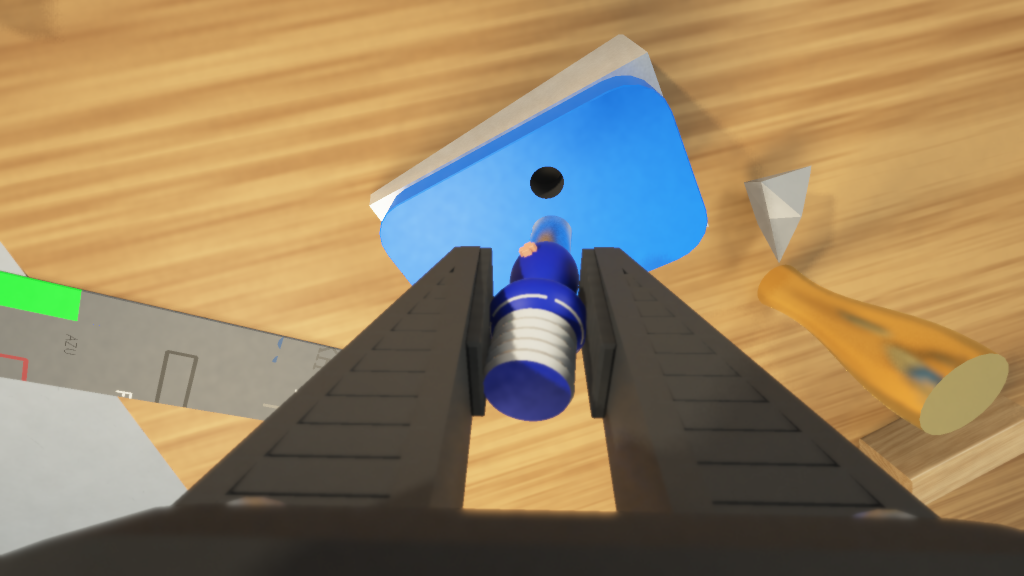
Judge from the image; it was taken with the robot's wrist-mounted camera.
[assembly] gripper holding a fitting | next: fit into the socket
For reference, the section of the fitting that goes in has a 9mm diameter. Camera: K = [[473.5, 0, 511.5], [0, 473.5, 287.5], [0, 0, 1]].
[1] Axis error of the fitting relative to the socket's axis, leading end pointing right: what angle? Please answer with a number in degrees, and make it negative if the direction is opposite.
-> 7
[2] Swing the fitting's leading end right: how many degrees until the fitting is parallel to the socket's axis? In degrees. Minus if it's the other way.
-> -7
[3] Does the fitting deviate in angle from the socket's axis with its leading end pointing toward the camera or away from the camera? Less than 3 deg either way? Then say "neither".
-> neither
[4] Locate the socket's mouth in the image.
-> [546, 182]
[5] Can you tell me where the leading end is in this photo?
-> [551, 232]
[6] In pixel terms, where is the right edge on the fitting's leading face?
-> [571, 231]
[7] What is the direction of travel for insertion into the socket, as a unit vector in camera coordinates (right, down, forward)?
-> [0.02, -0.56, 0.83]
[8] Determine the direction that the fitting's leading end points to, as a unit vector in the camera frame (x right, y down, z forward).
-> [0.14, -0.57, 0.81]
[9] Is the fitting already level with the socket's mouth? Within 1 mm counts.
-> No
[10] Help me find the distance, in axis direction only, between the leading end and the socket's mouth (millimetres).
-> 29
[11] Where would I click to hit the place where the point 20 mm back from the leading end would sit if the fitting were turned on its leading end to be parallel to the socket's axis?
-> [556, 282]
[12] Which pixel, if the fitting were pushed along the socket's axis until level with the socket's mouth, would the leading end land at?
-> [547, 183]
